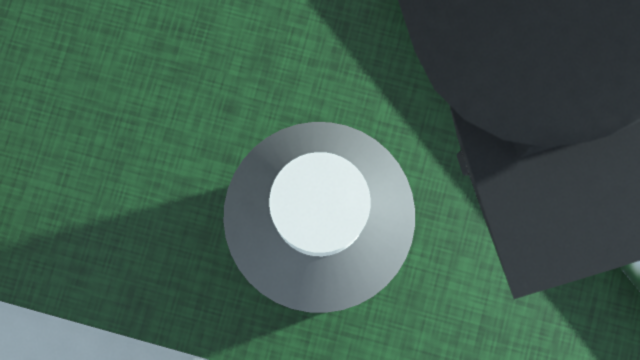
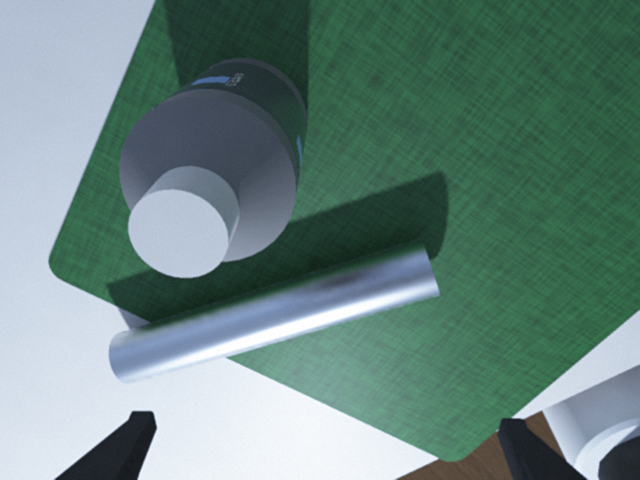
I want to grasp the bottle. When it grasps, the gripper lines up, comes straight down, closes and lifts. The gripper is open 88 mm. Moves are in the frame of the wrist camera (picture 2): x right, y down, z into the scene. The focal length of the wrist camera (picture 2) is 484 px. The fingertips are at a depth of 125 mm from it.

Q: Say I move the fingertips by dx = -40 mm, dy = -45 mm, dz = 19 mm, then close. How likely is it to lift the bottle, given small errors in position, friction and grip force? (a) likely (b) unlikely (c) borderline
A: c
